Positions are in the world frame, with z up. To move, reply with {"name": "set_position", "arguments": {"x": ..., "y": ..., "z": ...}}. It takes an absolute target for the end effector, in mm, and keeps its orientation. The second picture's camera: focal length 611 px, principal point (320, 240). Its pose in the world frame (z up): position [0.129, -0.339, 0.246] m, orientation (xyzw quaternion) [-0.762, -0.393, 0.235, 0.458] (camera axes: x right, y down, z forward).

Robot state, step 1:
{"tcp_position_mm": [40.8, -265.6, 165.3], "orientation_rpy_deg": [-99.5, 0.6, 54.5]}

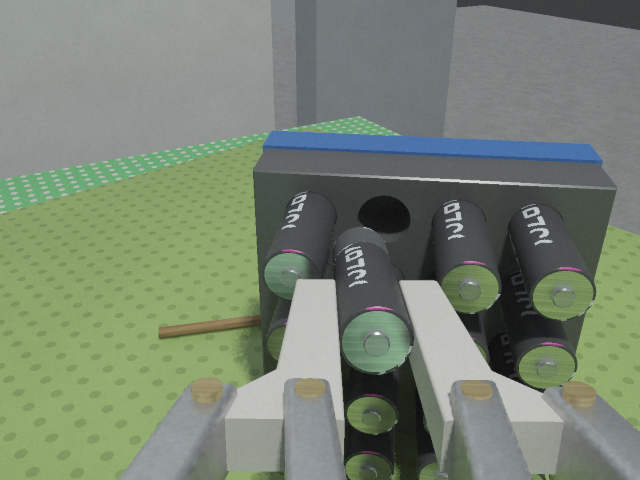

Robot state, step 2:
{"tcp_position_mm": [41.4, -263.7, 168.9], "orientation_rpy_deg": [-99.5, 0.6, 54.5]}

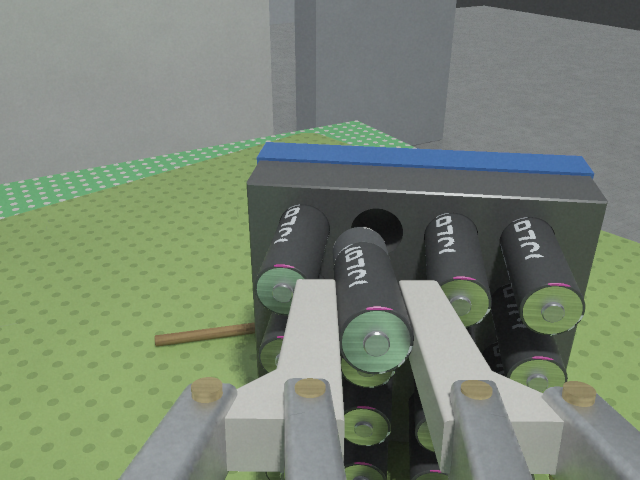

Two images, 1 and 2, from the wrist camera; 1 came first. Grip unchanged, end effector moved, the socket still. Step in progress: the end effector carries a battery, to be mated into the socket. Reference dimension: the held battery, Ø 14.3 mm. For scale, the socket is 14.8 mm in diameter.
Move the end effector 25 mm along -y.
{"name": "set_position", "arguments": {"x": 41.4, "y": -288.7, "z": 168.9}}
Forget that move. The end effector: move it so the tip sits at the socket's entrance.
{"name": "set_position", "arguments": {"x": 35.7, "y": -252.9, "z": 169.2}}
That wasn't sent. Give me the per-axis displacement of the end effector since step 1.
[0.6, 1.9, 3.6]
